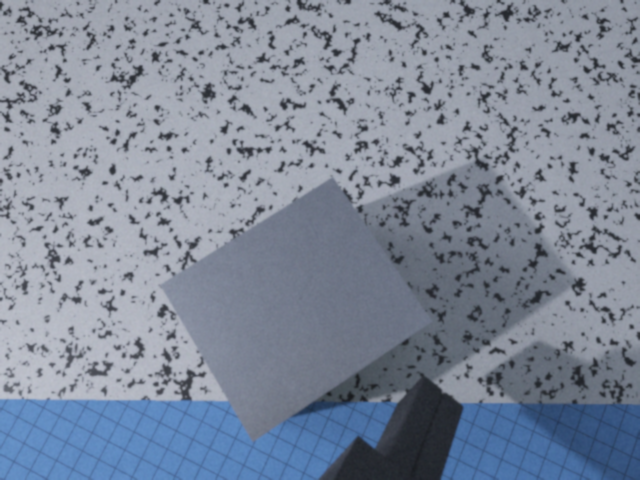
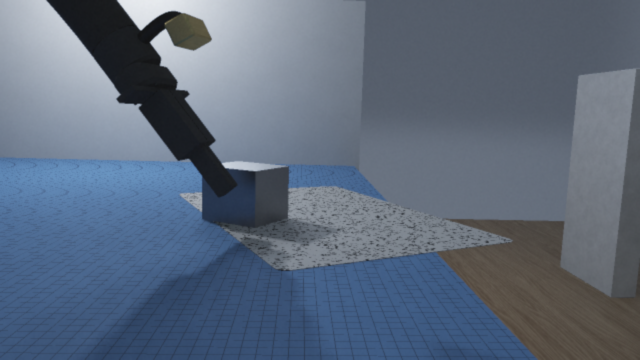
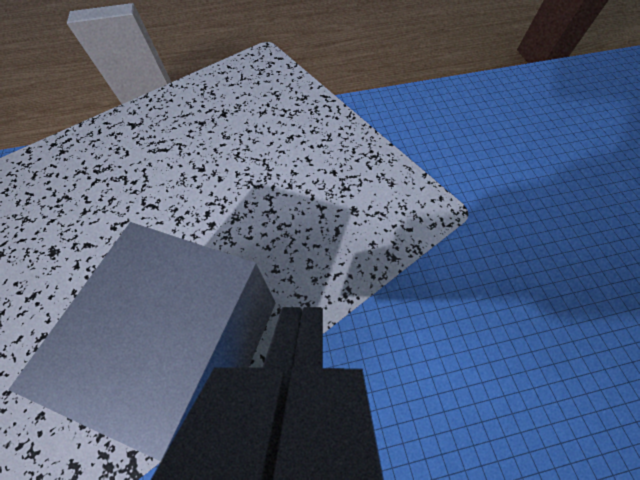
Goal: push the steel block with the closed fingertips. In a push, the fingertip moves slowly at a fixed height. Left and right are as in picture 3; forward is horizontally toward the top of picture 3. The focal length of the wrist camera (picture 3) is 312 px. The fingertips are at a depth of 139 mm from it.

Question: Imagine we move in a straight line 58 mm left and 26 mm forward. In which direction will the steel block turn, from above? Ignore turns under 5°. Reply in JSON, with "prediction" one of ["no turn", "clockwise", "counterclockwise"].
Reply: {"prediction": "counterclockwise"}

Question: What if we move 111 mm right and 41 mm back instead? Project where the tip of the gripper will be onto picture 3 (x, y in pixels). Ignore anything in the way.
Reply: (590, 433)

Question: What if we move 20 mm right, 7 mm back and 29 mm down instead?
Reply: (344, 352)

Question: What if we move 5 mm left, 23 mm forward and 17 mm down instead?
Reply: (296, 288)
